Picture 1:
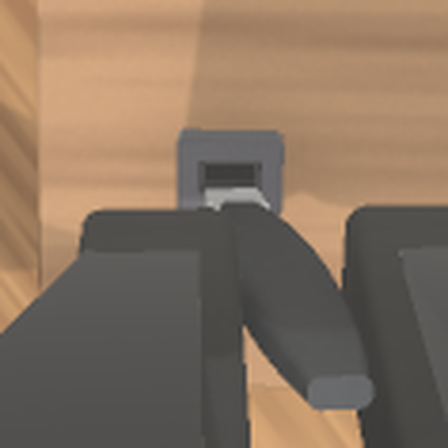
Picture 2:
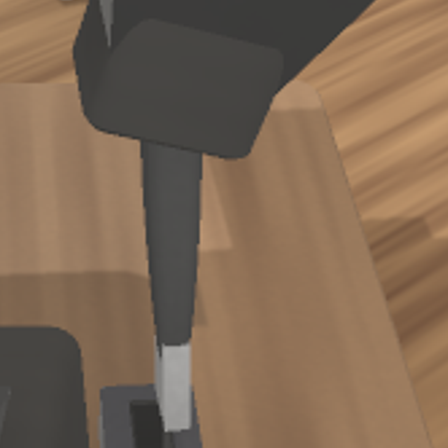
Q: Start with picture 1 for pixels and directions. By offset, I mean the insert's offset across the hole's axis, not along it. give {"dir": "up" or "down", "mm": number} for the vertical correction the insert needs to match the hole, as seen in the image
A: {"dir": "up", "mm": 2}
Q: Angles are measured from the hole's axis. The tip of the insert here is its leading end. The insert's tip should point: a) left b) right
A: b
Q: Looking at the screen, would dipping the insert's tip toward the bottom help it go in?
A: No
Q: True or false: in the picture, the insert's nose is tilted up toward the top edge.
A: False
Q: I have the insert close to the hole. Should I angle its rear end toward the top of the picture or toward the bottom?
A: Bottom
